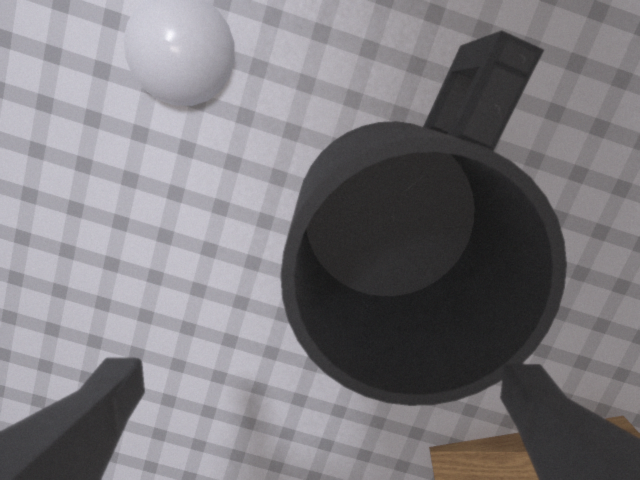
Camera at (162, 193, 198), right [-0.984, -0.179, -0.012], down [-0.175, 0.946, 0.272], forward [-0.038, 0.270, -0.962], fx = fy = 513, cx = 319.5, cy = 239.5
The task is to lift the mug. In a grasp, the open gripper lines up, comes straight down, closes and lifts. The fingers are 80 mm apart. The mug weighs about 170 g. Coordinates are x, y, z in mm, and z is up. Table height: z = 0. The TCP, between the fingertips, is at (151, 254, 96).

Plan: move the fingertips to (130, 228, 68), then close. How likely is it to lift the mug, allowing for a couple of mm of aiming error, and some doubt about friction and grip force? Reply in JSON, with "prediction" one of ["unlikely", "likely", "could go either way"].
{"prediction": "likely"}

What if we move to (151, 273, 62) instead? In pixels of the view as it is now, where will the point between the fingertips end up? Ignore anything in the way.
(311, 375)

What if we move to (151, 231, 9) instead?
(334, 202)
